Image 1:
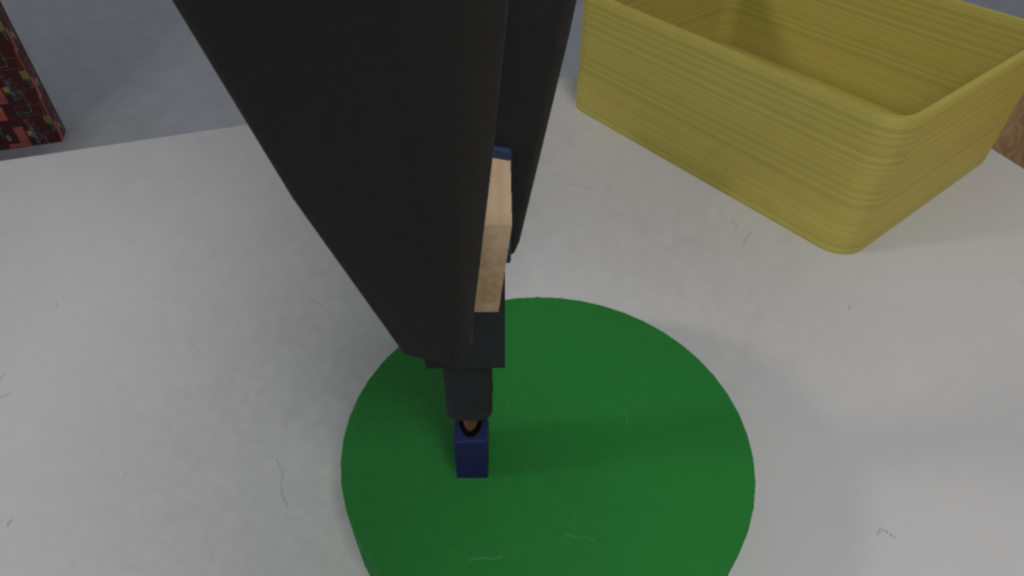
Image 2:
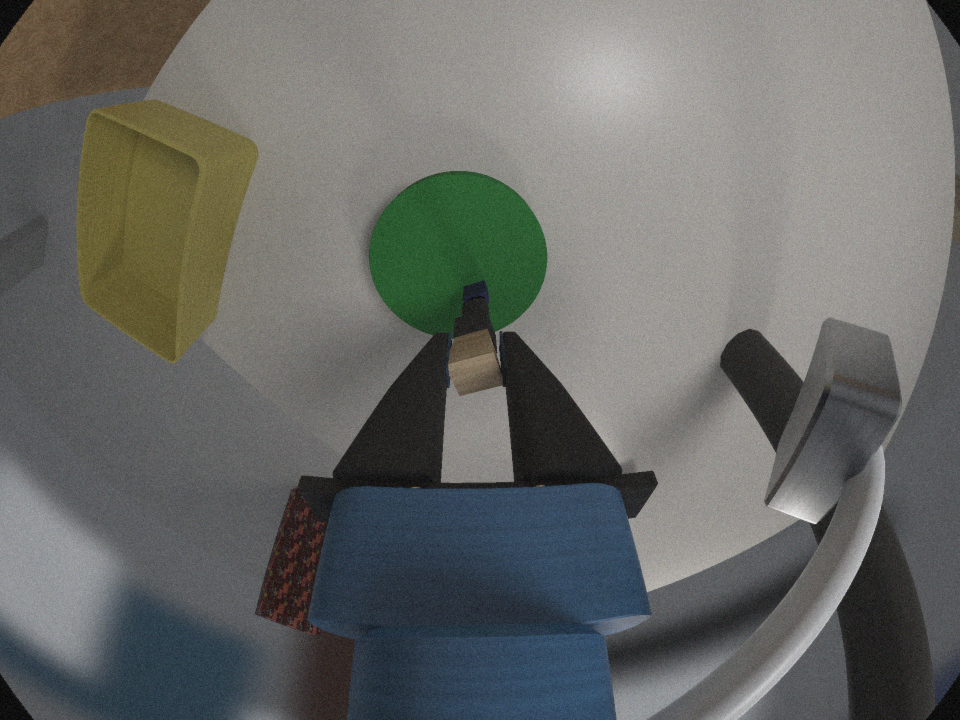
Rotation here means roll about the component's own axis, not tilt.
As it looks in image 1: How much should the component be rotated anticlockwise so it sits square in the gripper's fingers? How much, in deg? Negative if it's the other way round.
-17.9
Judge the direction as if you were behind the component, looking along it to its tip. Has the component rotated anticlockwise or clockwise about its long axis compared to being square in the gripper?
Anticlockwise
